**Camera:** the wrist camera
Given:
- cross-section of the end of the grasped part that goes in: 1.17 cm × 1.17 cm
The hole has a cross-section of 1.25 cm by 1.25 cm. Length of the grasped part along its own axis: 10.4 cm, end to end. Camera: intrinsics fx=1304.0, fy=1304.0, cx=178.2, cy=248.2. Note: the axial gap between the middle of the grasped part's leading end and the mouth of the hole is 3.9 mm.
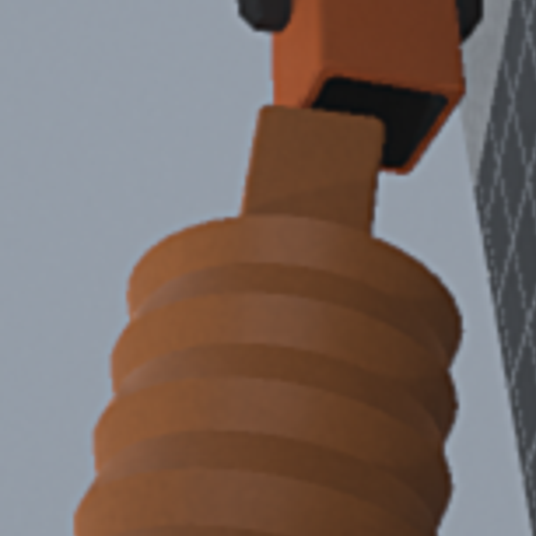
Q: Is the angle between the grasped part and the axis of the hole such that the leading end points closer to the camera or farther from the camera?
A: farther
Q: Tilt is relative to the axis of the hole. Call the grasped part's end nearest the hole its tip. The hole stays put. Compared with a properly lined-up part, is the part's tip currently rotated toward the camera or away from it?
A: The tip is rotated 3° away from the camera.
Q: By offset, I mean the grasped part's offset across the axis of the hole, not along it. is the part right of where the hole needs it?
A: no
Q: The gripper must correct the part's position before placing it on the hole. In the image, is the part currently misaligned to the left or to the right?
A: To the left
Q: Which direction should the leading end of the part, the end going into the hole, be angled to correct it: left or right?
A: left
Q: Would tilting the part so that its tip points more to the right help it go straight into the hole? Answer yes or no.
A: no
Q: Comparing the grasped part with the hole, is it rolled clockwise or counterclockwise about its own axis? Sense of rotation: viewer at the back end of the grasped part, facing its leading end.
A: counterclockwise
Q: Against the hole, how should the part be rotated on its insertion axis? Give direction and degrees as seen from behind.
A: Clockwise 14°
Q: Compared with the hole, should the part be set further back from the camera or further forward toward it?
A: Further back
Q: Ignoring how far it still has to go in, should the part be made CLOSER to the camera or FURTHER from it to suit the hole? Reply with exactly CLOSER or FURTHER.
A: FURTHER
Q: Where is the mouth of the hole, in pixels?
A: (367, 124)
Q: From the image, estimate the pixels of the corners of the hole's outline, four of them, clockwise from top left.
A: (328, 73), (453, 95), (403, 170), (286, 151)
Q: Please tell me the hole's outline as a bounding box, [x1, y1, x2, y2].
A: [286, 73, 453, 170]
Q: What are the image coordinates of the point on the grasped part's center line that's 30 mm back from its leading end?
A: (275, 430)
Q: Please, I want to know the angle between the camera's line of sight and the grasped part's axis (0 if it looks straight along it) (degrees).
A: 52°
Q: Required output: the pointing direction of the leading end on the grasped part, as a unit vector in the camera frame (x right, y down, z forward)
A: [0.17, -0.82, 0.54]
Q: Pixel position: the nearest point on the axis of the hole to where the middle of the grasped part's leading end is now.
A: (369, 157)
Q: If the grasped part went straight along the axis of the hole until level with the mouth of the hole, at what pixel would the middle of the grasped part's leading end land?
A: (315, 115)
